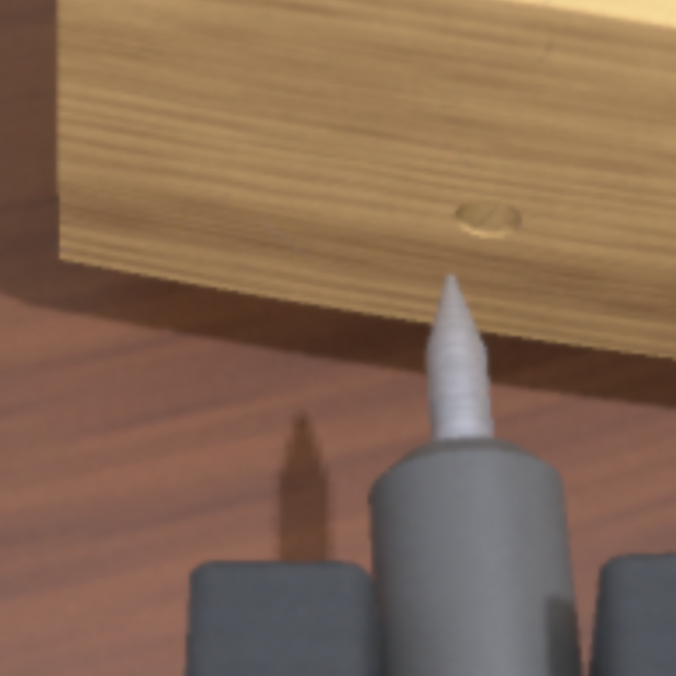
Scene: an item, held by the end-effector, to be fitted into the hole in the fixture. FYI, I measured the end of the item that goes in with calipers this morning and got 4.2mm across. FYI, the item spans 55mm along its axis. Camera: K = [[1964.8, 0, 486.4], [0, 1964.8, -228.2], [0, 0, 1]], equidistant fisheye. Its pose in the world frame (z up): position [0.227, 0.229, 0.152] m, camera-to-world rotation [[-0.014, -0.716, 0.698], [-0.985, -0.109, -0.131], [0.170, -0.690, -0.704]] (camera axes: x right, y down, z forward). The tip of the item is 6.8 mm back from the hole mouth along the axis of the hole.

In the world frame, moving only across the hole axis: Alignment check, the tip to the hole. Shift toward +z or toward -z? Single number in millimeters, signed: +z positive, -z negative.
-2.2

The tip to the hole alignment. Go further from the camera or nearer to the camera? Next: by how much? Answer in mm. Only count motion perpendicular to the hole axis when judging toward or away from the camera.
2.5 mm further

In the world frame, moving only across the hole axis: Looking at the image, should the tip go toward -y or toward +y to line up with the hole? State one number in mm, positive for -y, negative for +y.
2.6

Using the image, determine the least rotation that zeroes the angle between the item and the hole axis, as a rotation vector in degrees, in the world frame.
[0, -2, -8]

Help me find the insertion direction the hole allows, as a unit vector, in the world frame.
[1.00, -0.09, 0.00]

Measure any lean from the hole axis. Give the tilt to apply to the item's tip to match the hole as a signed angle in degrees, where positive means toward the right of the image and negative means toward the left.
+9°

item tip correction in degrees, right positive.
9
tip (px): (449, 277)
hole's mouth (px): (488, 218)
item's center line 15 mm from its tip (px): (464, 465)
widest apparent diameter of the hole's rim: 69 px
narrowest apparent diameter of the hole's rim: 36 px
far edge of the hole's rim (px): (486, 236)
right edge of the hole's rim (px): (522, 221)
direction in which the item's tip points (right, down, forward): [-0.07, -0.70, 0.71]
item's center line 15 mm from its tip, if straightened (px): (430, 465)
